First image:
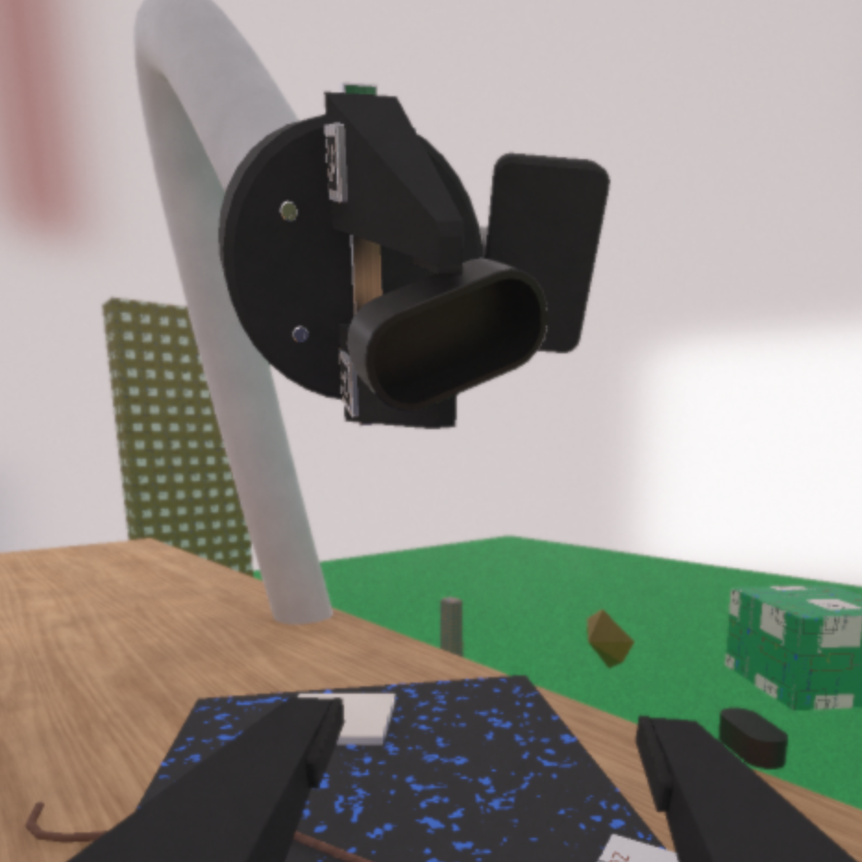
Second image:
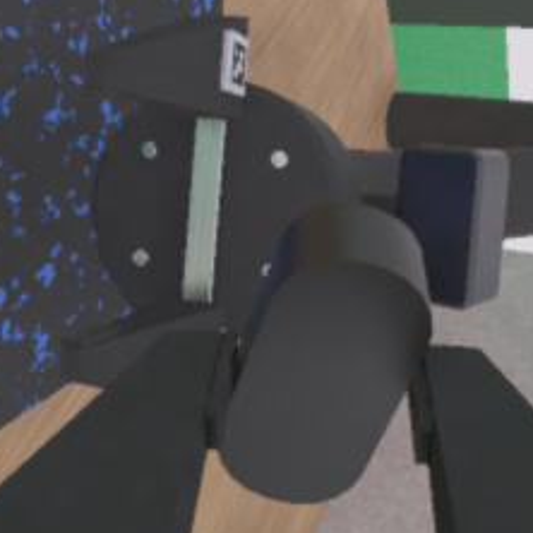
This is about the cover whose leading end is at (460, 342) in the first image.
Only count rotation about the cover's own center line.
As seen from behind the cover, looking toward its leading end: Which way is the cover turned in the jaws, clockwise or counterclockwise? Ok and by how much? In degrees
18 degrees clockwise
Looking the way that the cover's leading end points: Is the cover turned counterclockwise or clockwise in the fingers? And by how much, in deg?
18 degrees clockwise
